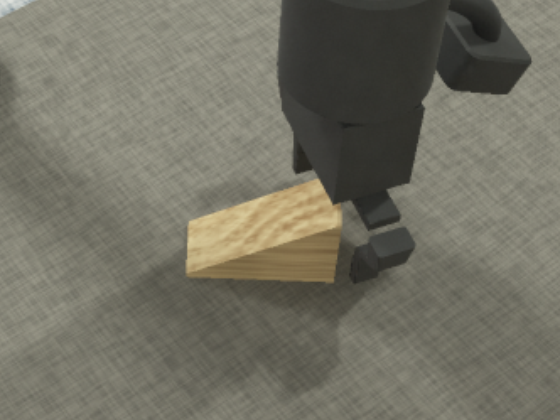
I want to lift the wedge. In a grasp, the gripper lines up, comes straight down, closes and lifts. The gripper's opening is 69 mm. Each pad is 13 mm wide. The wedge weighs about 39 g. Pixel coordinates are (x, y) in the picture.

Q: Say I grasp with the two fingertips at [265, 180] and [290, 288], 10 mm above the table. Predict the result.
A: It's held firmly, and lifts cleanly.
